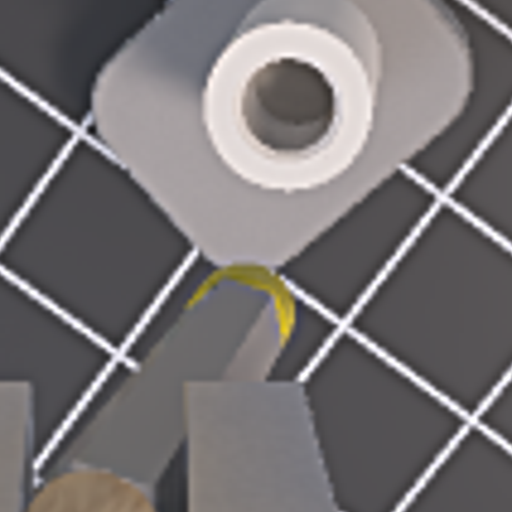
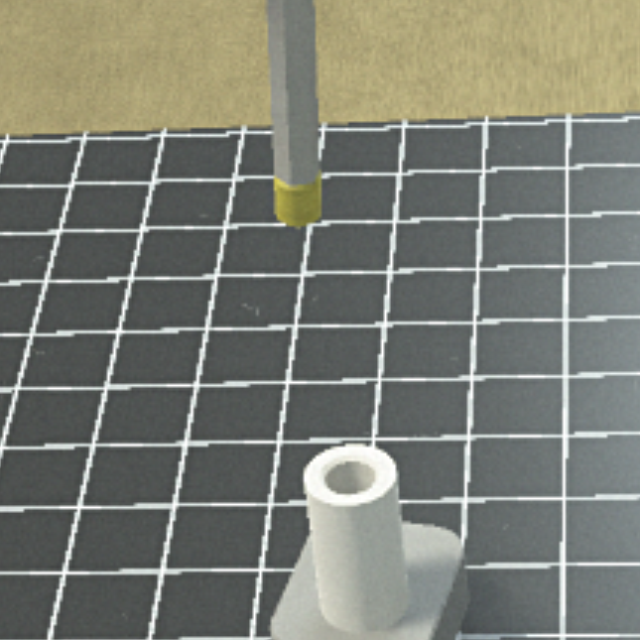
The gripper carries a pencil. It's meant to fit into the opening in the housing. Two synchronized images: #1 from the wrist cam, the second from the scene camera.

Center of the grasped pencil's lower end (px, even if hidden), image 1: [246, 310]
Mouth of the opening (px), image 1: [287, 107]
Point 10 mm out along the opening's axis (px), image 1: [283, 119]
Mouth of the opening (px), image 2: [350, 474]
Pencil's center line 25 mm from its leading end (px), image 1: [221, 347]
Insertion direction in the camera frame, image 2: [0.10, 0.81, 0.58]
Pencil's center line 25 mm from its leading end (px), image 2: [295, 128]
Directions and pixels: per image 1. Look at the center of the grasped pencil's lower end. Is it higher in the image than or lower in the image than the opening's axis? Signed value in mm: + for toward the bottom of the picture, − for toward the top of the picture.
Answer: 10.2
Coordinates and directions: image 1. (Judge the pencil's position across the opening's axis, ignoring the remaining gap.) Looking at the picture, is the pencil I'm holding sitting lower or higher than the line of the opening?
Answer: lower
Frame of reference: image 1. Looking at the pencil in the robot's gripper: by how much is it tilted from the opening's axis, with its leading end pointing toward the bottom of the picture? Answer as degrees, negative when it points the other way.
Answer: 6.0
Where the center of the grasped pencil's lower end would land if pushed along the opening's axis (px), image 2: [327, 453]
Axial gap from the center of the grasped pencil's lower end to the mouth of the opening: 70.9 mm
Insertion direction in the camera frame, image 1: [0.11, -0.32, 0.94]
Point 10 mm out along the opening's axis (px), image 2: [346, 442]
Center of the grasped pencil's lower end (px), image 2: [298, 215]
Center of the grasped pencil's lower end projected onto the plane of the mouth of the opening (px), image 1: [287, 182]
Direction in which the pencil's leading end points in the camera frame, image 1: [0.13, -0.22, 0.97]
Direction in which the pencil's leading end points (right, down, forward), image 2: [0.03, 0.76, 0.65]
